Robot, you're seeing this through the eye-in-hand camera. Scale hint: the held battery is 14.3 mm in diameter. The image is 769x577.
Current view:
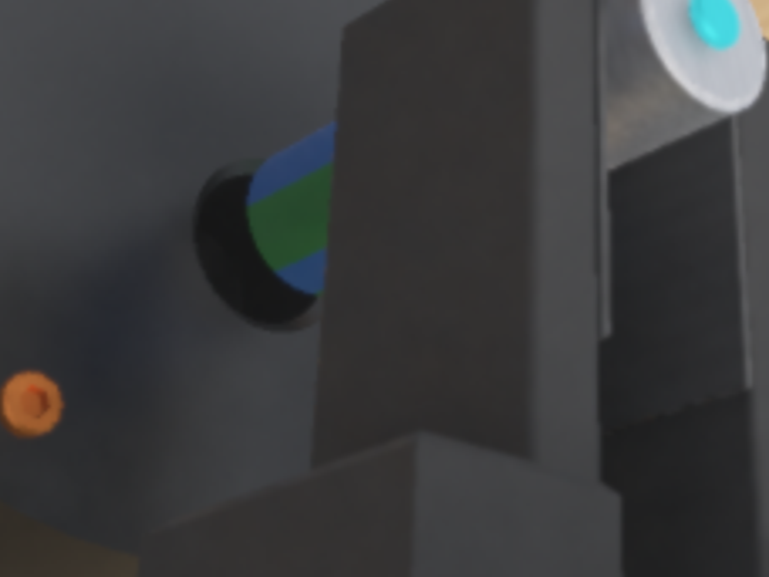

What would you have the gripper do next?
It's lined up and straight, so slide it straight in.

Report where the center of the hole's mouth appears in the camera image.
(270, 244)

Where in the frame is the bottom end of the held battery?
(309, 222)

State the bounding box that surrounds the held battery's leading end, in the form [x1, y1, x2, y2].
[245, 151, 368, 296]

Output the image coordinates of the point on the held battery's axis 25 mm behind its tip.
(487, 132)

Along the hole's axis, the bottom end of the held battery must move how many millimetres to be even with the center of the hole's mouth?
6.4 mm

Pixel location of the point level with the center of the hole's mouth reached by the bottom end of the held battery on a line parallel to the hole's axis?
(268, 243)

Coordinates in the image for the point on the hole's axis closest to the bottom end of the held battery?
(310, 224)
